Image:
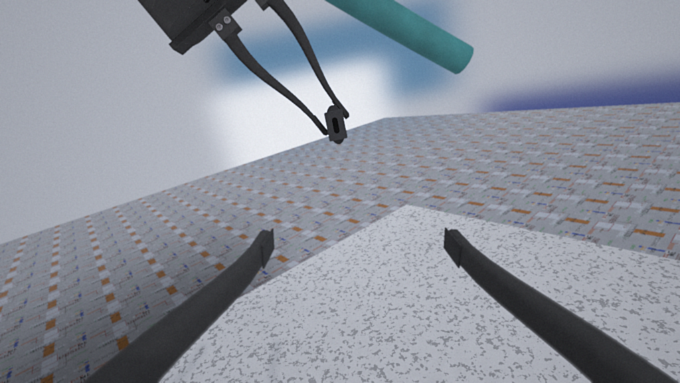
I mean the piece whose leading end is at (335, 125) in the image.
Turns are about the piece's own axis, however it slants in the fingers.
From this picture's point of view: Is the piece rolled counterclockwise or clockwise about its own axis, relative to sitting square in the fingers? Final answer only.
clockwise

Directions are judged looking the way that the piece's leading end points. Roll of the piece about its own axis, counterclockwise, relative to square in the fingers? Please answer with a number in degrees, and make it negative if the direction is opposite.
27

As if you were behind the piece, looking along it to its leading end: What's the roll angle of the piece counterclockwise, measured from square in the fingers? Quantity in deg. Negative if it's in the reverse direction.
27

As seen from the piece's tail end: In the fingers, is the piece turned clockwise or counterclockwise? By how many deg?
counterclockwise, 27 degrees
